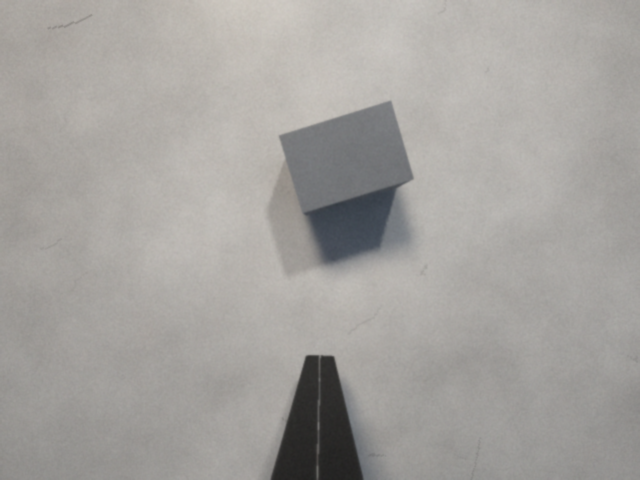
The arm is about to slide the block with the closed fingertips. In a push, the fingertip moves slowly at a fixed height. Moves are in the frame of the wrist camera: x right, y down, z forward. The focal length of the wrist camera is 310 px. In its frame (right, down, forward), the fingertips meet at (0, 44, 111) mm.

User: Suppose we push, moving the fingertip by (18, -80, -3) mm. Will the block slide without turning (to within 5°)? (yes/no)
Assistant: no
